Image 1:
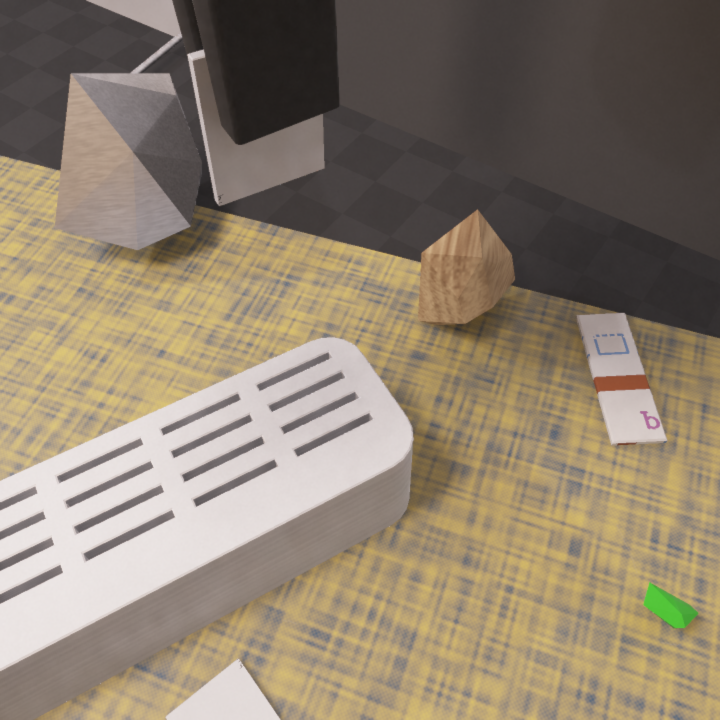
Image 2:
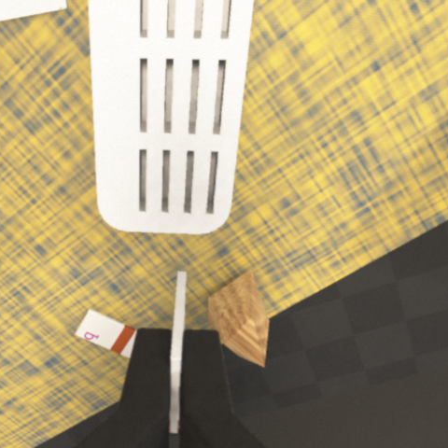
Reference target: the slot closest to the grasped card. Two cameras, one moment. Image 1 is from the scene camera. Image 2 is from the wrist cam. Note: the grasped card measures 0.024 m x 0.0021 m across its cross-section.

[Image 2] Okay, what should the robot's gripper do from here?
Tilt the grasped card's tail end 2° toward the viewer, pivoting on its leading end. Move the grasped card 1.1 mm to the right and 1.4 mm away from the viewer. Then push it straight in.
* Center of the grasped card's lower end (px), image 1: (271, 184)
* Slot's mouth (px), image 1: (307, 390)
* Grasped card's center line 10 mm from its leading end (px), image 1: (266, 144)
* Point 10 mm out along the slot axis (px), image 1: (304, 371)
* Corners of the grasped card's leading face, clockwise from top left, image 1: (215, 200), (319, 163), (324, 169), (219, 207)
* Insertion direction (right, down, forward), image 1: [0.03, 0.59, 0.81]
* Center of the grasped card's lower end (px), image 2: (180, 308)
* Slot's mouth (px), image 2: (188, 183)
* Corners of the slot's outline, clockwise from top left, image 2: (187, 151), (194, 151), (190, 214), (183, 213)
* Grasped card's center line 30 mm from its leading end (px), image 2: (175, 391)
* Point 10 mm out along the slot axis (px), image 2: (188, 195)
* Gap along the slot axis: 79.6 mm
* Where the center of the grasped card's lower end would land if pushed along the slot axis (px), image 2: (185, 179)
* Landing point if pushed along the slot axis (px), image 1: (304, 395)
